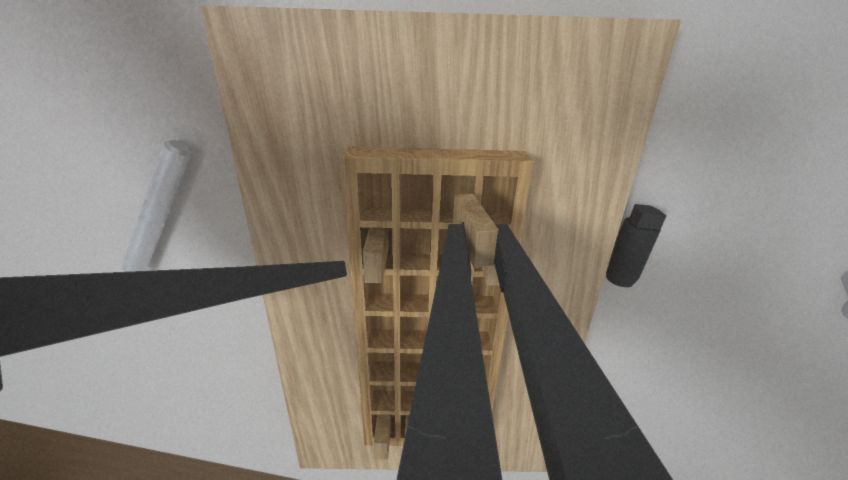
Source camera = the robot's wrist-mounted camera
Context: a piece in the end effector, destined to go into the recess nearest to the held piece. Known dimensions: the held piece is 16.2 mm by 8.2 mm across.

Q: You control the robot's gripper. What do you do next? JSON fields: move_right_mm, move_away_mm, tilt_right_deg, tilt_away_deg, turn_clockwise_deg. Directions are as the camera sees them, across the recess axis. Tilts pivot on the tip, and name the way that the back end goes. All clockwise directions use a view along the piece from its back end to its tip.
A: {"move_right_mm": -1.4, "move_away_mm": -4.1, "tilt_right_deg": -10, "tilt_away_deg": -6, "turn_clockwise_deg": 1}
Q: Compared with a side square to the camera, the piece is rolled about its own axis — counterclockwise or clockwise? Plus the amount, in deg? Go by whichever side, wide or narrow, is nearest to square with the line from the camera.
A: clockwise, 31 degrees
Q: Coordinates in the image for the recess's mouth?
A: (457, 199)
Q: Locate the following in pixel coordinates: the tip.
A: (462, 210)
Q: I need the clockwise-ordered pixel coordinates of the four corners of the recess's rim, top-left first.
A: (441, 175), (476, 175), (471, 223), (439, 222)
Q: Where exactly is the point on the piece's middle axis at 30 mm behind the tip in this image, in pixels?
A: (484, 246)
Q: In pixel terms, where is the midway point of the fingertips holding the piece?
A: (476, 231)
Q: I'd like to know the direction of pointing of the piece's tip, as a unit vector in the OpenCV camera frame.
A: [-0.19, -0.52, 0.84]
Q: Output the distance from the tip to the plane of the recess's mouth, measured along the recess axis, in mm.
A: 3 mm
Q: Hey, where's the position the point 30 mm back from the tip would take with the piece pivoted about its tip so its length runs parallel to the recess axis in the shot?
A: (469, 243)
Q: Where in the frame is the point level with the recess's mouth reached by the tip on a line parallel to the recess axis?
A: (461, 207)
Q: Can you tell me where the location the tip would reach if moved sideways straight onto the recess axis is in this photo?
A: (457, 202)
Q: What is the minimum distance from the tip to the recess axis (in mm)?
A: 4 mm
